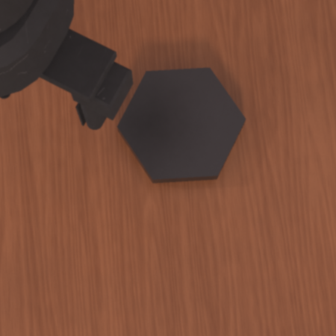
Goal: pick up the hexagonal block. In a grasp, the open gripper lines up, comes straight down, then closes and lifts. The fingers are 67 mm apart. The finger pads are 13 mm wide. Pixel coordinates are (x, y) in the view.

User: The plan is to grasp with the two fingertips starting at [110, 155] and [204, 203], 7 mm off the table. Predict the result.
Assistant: It slips out as the fingers close.
